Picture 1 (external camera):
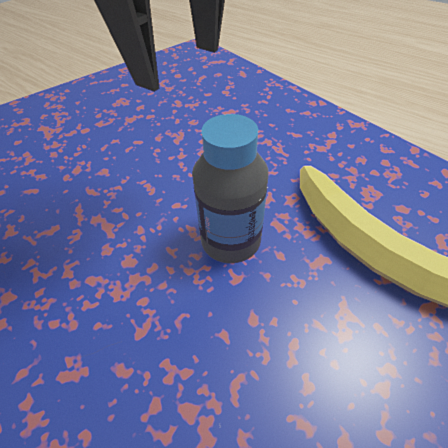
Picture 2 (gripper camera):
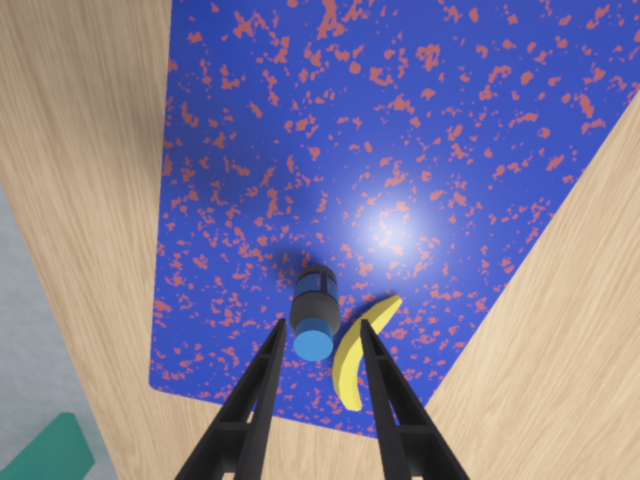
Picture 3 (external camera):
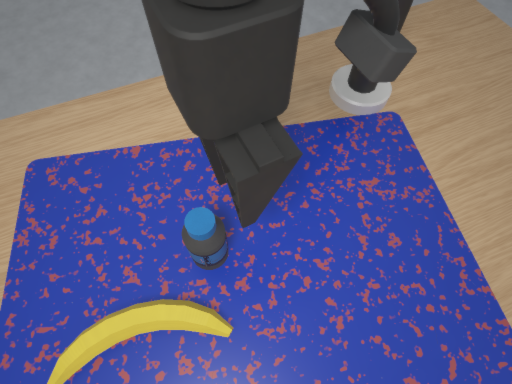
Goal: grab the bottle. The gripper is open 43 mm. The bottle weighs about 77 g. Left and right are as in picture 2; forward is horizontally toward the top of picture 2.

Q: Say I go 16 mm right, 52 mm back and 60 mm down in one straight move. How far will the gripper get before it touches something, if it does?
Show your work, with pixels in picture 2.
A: Path of the gripper's tip: (323, 326) to (340, 327)
Height above the table: 109 mm to 49 mm
After 28 mm, a finger hits the bottle at (300, 334).
Answer: About 28 mm
